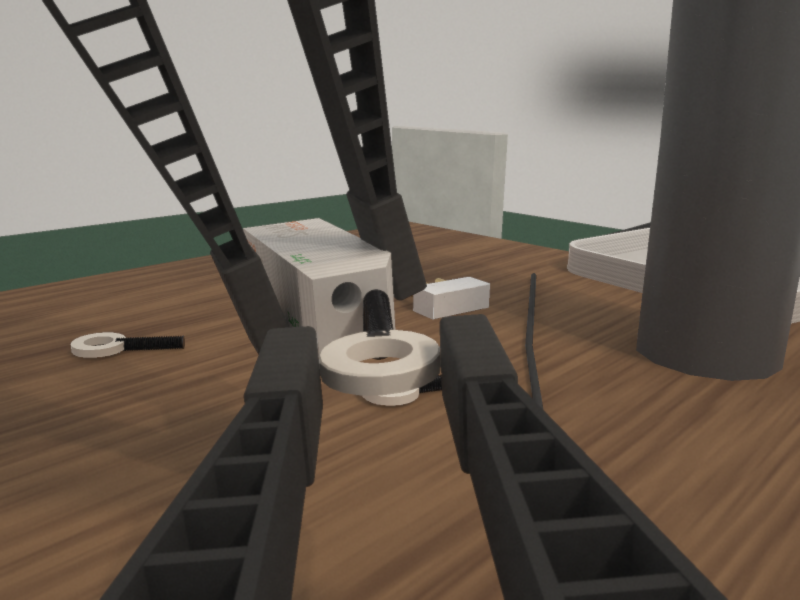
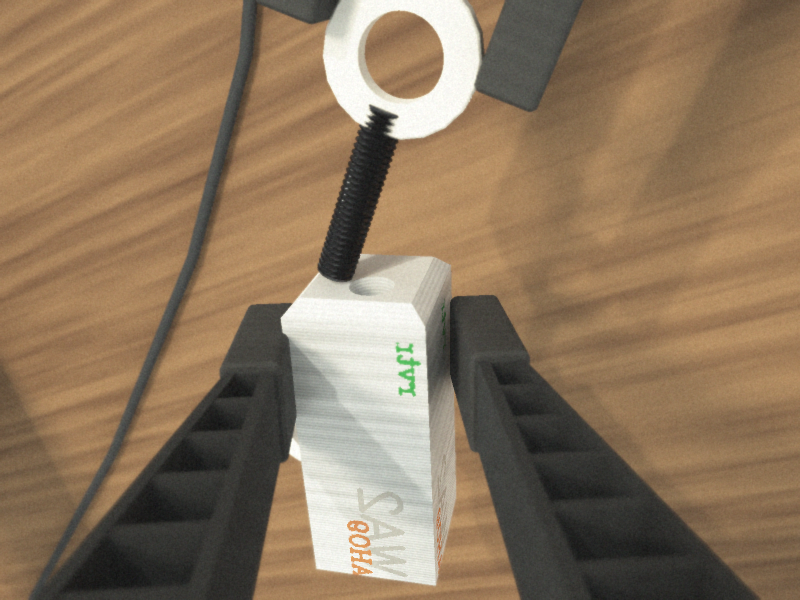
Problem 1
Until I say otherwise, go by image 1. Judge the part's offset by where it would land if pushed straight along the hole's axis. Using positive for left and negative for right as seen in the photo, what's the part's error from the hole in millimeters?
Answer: -6 mm
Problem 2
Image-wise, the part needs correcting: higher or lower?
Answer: Higher
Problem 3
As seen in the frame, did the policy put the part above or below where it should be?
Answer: Below
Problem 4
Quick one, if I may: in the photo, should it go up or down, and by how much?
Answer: Up, 1 mm
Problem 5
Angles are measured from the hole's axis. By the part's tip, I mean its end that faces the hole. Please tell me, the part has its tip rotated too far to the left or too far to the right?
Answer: Too far to the right.
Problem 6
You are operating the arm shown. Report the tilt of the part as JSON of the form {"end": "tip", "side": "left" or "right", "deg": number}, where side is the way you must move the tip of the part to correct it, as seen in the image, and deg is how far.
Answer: {"end": "tip", "side": "left", "deg": 22}
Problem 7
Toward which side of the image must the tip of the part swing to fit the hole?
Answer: Left
